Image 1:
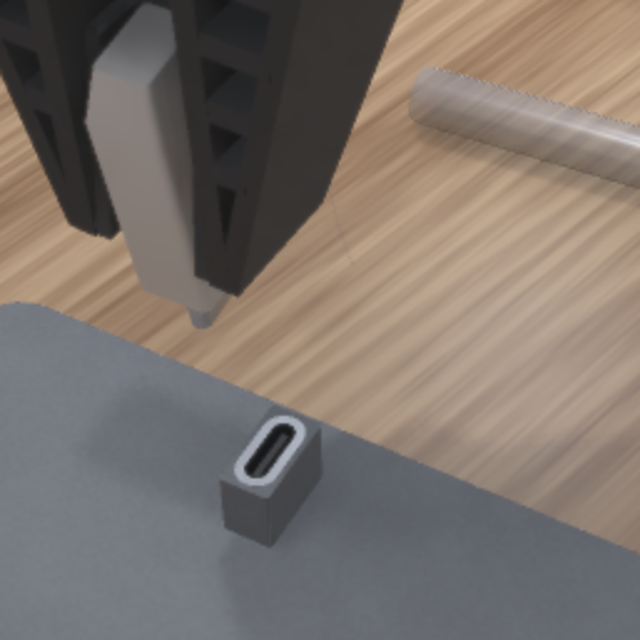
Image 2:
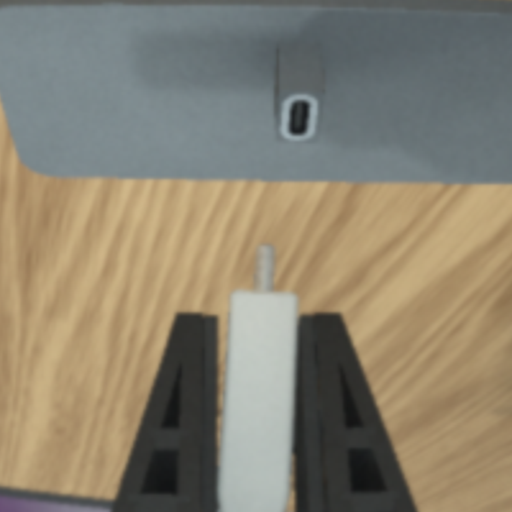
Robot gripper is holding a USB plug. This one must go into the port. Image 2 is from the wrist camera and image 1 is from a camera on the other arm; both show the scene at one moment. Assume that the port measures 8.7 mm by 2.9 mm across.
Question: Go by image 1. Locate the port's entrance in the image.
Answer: (270, 450)
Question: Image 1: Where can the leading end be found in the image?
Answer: (217, 300)
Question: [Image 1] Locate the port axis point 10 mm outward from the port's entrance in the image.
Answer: (266, 393)
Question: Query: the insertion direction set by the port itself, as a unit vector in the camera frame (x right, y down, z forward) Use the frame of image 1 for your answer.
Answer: [-0.03, 0.64, 0.76]
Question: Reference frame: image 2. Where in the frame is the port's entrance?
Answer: (299, 118)
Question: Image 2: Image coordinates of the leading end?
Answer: (264, 254)
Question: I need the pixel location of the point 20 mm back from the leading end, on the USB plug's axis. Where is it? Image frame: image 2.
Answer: (257, 405)
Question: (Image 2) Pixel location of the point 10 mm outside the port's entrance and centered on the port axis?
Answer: (301, 175)
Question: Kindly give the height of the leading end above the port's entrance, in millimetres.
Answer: 22.4
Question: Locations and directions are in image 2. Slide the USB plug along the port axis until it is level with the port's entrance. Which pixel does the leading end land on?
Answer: (264, 118)
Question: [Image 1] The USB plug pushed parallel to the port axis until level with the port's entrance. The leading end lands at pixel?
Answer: (230, 435)
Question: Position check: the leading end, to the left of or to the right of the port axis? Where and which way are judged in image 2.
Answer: left
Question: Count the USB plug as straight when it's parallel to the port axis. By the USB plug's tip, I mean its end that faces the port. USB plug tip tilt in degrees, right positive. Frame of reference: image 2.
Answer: 3
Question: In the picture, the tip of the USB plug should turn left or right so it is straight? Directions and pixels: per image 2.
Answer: left
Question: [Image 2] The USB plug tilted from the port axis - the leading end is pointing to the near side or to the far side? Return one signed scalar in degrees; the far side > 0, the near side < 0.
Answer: -8
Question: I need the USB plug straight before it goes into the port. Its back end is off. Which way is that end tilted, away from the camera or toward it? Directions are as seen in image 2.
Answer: Away from the camera.
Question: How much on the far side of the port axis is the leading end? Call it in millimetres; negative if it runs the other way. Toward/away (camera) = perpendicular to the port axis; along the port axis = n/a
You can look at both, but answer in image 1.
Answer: +2.7
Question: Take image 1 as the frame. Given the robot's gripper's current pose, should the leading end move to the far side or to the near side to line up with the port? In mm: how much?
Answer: 2.7 mm to the near side
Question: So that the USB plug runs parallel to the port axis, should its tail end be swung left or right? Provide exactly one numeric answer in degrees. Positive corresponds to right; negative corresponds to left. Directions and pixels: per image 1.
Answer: +6
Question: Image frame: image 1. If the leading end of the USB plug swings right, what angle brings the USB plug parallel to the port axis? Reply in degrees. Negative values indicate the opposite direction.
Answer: -6
